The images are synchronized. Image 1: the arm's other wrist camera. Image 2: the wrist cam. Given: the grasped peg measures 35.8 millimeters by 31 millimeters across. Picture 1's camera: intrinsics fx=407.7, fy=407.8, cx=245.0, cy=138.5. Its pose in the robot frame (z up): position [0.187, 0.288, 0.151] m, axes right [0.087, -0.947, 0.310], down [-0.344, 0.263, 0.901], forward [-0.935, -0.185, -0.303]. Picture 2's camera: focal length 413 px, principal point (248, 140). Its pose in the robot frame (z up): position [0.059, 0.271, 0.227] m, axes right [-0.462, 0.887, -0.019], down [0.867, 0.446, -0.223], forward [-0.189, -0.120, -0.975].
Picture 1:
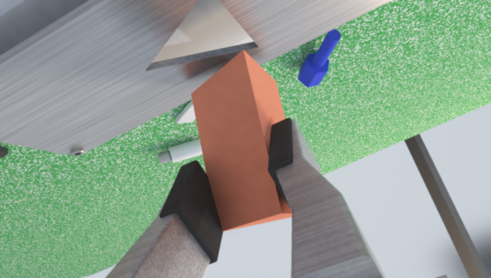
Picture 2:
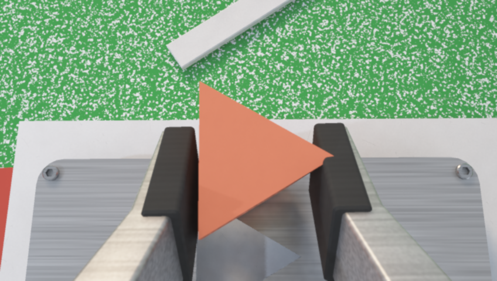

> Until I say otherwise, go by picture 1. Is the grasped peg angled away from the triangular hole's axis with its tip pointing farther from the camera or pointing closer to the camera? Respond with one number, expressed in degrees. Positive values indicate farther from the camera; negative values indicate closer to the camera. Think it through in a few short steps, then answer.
If it were straight, the grasped peg would be seen about 64° from end-on
It's seen about 66° from end-on
Its rear end leans 66 - 64 = 2° farther from the camera, so its tip points closer to the camera
Answer: -2

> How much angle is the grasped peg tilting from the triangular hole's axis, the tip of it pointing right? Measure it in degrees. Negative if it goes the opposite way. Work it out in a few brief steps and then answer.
Tip at (236, 76)
50 mm back along its center line: (265, 203)
If it were straight, that would be at (280, 198)
The difference has a component of 15.5 px left
At about 2.84 px/mm, that's 15.5 / 2.84 = 5.5 mm
Its rear end leans asin(5.5 / 50) = 6° that way, so its tip points right
Answer: +6

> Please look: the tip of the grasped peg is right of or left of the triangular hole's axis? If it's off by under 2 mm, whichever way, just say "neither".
Right

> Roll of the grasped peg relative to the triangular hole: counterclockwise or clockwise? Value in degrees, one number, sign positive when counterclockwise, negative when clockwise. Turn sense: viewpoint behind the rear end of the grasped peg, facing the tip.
+1

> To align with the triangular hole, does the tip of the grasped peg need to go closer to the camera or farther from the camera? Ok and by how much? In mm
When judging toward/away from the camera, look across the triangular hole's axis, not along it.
Closer, 23.2 mm

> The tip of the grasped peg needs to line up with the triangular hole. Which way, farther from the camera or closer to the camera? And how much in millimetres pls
Closer, 23.2 mm

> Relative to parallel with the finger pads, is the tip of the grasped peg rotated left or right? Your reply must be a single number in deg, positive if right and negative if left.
+7
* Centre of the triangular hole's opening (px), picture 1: (204, 38)
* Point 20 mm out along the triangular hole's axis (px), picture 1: (222, 90)
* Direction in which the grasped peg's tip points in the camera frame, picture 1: [-0.21, -0.94, 0.26]
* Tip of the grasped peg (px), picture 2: (231, 187)
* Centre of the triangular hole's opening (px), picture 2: (231, 256)
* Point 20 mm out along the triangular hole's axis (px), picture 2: (227, 260)
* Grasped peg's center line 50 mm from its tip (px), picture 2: (243, 161)
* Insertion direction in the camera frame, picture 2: [0.02, 0.22, 0.97]
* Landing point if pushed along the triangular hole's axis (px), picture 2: (232, 188)
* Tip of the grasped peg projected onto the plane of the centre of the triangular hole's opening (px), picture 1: (232, 64)
